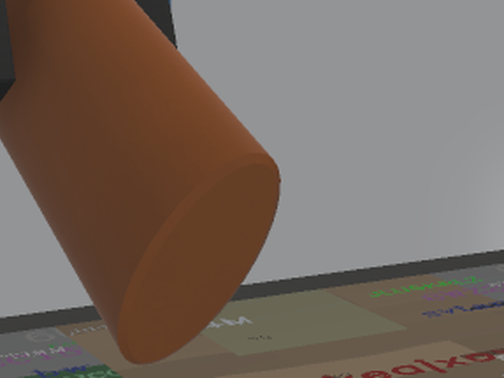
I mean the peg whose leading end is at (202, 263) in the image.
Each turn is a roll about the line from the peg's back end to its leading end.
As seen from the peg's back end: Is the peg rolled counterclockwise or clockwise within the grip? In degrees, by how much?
counterclockwise, 29°
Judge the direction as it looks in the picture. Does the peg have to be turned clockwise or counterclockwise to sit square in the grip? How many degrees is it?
counterclockwise, 29°
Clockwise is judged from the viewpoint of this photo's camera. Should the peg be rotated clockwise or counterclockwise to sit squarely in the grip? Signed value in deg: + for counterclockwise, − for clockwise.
29
